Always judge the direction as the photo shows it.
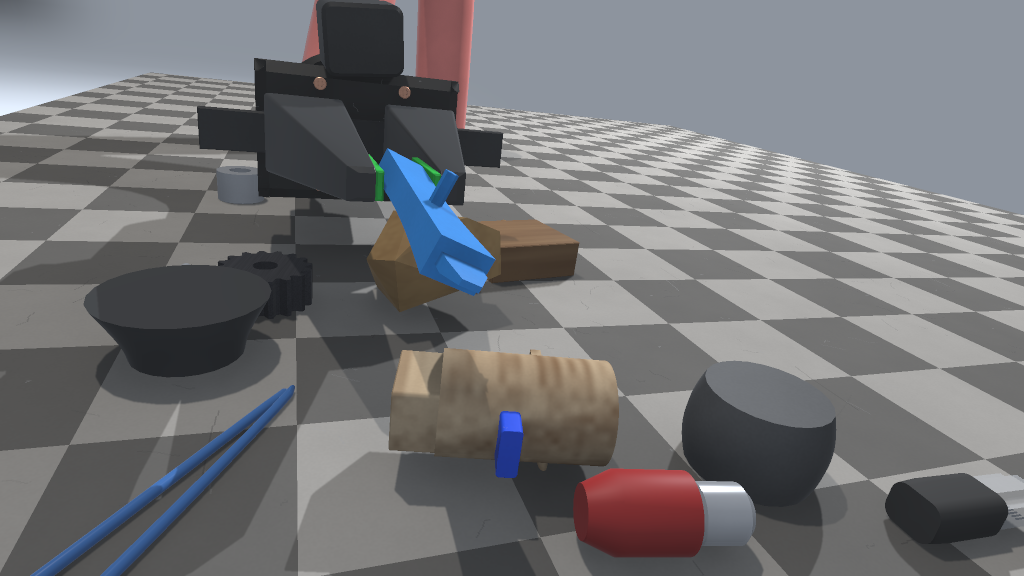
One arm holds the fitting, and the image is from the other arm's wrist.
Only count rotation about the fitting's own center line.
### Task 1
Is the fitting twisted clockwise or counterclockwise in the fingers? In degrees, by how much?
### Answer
Clockwise, 24°
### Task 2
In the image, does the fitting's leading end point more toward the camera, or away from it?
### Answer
Toward
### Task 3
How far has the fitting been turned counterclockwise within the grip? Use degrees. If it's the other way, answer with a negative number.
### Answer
-24
